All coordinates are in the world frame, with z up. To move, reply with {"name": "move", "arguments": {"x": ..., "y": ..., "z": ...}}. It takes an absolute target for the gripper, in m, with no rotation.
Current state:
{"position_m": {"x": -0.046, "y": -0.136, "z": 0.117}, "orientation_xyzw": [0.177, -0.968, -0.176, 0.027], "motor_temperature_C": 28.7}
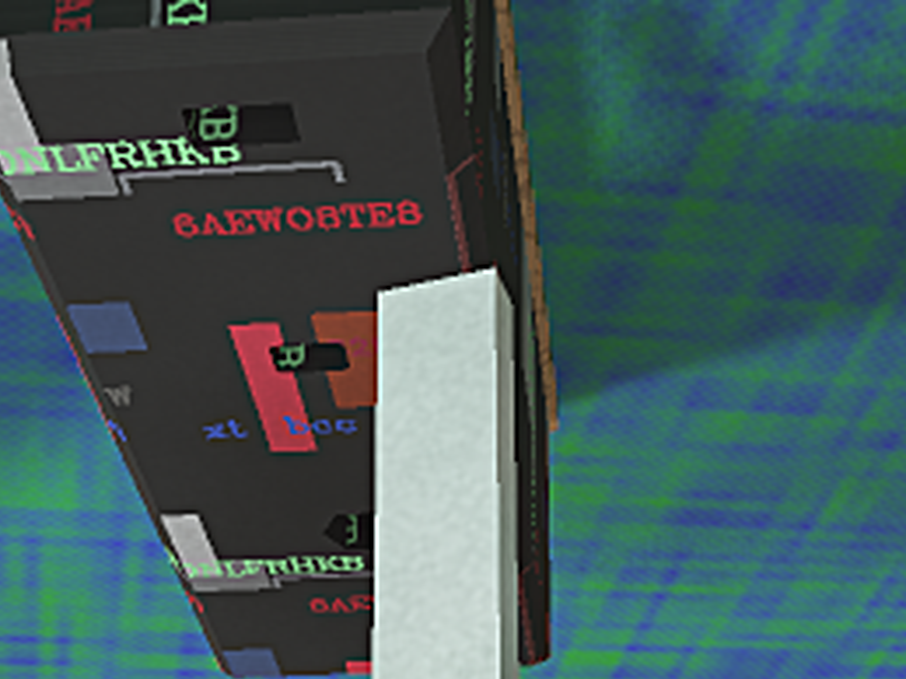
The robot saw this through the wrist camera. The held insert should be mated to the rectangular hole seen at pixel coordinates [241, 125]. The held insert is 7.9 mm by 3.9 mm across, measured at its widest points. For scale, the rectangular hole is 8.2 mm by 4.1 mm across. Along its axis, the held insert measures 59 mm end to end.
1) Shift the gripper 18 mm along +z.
{"name": "move", "arguments": {"x": -0.046, "y": -0.136, "z": 0.135}}
